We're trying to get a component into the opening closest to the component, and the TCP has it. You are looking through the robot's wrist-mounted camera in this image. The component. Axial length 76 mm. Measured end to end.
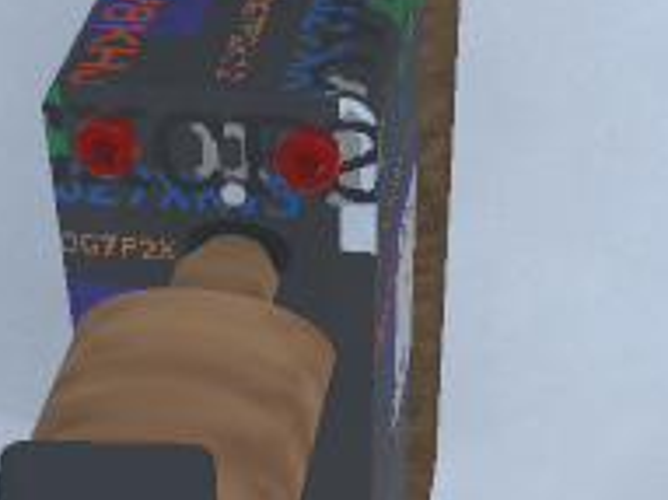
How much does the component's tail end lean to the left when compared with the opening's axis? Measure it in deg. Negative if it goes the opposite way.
0

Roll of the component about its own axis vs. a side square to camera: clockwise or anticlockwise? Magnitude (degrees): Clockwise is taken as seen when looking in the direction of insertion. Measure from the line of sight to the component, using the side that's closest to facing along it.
Anticlockwise, 17°

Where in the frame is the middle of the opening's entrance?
(237, 252)

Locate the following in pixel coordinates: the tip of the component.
(235, 251)

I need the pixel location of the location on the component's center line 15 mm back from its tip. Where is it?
(197, 363)

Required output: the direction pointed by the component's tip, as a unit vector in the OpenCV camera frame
[0.26, -0.67, 0.70]

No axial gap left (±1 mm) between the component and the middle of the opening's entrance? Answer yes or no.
Yes

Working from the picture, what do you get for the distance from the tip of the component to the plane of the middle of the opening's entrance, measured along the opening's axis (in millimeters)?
0.2 mm

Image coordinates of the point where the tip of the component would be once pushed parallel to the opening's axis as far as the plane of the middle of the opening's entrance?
(235, 250)

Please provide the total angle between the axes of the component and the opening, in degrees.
0°
